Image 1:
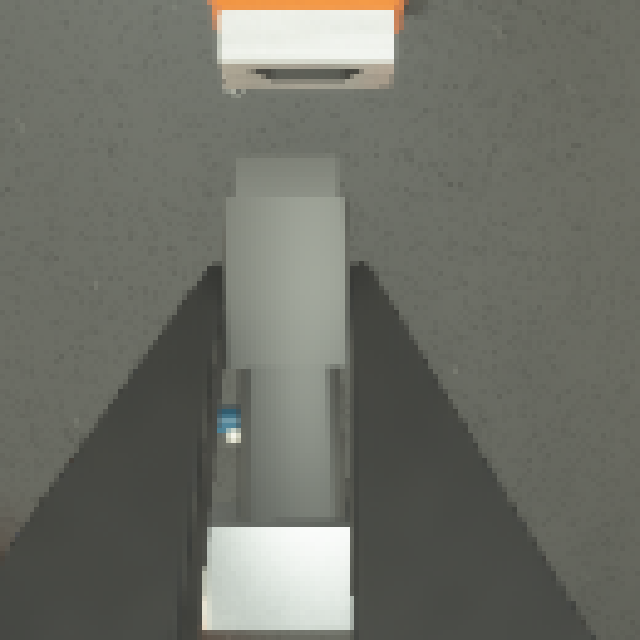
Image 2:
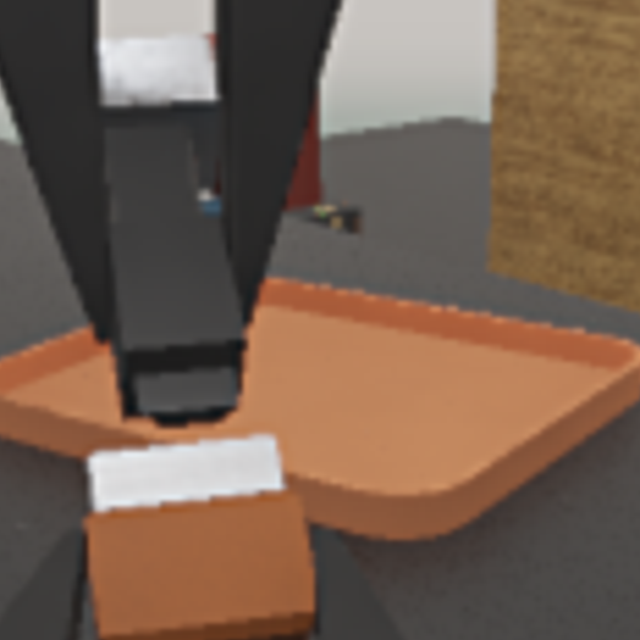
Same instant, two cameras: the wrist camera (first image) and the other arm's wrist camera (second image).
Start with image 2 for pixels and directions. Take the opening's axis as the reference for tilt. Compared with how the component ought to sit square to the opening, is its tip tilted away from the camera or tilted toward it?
Toward it
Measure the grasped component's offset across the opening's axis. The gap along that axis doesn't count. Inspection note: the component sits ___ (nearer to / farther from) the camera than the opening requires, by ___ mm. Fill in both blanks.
Farther from, 6.3 mm
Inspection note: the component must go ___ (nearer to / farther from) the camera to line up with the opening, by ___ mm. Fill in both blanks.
Nearer to, 6.3 mm
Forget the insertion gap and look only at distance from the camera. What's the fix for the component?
Move it toward the camera.
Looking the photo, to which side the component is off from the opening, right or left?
Right
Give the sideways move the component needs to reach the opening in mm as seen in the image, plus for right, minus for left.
-2.1 mm
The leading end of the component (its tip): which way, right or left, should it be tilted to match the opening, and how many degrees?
Left, 2°
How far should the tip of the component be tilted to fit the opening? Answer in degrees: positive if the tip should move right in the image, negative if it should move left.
-2°
